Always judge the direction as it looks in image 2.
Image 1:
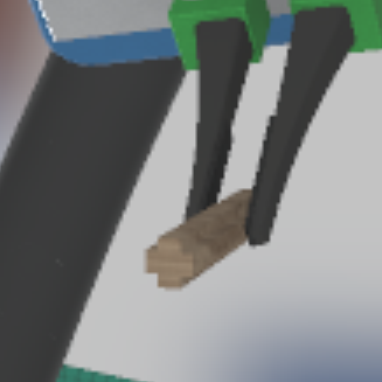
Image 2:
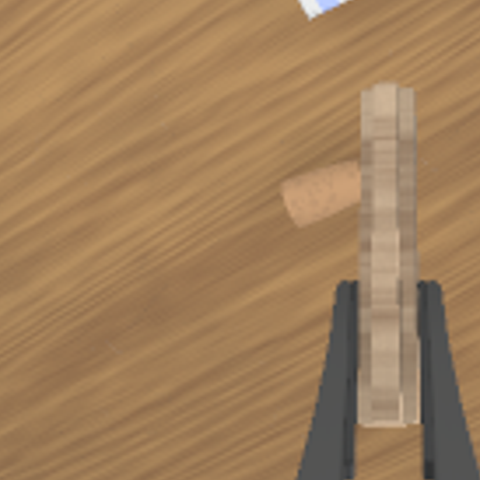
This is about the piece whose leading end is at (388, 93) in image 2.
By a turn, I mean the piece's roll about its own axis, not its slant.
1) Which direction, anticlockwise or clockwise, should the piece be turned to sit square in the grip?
Clockwise
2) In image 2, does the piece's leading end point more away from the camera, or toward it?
Away
